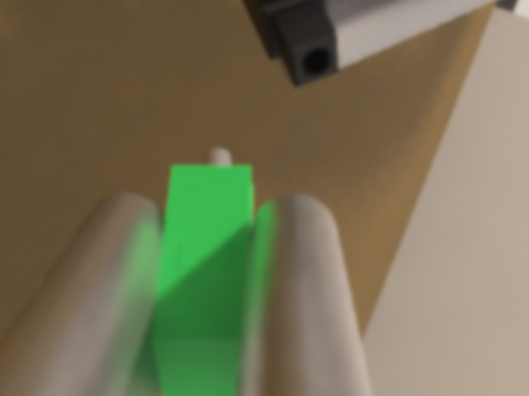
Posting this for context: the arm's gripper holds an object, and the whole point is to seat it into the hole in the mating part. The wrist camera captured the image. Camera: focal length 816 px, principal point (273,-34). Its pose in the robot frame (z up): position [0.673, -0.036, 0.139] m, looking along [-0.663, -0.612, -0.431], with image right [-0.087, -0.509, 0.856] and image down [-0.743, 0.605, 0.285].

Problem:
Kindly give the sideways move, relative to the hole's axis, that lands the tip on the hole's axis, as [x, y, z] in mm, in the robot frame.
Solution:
[-3.1, -14.2, 11.5]
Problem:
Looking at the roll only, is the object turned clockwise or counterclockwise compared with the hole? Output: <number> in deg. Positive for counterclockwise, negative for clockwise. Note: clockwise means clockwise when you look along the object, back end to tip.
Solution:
-7
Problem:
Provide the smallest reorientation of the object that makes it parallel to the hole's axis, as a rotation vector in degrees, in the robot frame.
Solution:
[20, -3, 5]
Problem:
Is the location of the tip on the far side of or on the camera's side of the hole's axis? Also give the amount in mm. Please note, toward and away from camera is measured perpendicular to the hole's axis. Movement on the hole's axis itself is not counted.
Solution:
Camera's side, 6 mm
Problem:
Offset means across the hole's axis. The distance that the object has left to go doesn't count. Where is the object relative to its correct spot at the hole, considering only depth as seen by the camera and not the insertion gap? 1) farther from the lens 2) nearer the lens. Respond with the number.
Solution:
2
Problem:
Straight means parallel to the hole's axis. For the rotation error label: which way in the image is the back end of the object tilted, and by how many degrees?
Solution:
Left, 19°
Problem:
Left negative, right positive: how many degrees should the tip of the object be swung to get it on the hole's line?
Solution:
-19°
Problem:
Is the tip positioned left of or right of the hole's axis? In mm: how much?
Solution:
Left, 18 mm
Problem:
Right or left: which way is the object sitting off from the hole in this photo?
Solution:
left
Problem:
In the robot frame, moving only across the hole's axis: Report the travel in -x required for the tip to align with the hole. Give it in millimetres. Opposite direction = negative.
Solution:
3
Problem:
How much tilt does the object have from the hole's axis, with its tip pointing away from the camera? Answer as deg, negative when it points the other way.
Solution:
9
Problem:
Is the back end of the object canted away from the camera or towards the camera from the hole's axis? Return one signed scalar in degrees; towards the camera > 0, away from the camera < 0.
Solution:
9
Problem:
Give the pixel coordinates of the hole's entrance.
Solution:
(316,62)
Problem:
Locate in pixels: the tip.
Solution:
(217,161)
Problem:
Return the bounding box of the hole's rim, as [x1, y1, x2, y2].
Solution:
[302, 47, 330, 76]
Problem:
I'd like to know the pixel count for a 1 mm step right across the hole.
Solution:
6.9
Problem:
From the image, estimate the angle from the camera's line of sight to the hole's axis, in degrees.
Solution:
55°
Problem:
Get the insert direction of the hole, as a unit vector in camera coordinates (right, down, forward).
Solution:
[-0.34, -0.65, 0.68]
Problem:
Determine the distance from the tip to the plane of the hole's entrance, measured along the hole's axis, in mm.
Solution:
12 mm
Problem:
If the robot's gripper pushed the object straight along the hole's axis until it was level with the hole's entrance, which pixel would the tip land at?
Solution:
(191,89)
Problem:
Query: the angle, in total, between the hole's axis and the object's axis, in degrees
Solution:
21°
